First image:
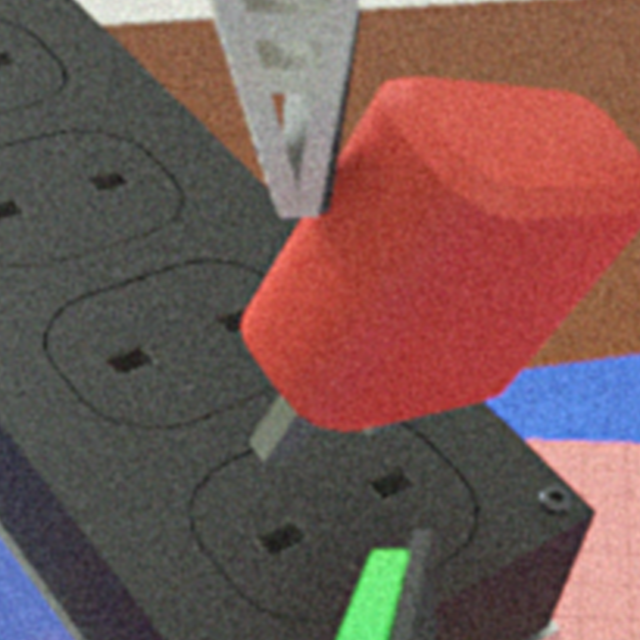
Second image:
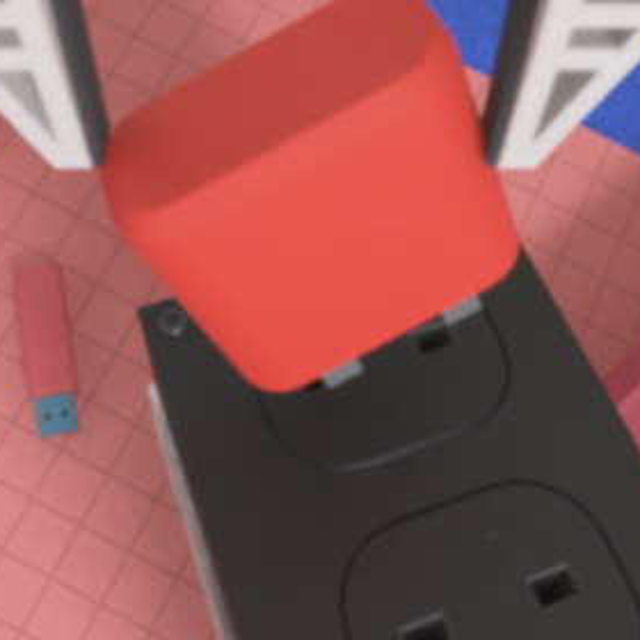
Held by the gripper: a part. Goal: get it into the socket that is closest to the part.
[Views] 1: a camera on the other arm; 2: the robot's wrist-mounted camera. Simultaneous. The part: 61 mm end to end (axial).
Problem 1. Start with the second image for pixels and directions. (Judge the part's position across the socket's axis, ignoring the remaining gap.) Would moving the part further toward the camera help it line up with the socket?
No
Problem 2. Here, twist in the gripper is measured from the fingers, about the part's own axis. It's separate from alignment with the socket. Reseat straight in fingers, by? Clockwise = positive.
+20.3°
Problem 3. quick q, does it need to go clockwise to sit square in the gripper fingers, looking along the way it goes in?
yes
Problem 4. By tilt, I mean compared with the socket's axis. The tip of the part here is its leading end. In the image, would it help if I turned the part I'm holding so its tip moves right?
No
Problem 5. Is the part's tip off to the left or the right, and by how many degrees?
The right, 21.7°
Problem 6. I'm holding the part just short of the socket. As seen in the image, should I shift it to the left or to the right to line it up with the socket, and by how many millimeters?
To the left, 3.4 mm
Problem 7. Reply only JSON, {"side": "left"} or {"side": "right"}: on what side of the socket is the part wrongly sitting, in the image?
{"side": "right"}
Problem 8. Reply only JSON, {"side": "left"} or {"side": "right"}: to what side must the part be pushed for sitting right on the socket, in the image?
{"side": "left"}
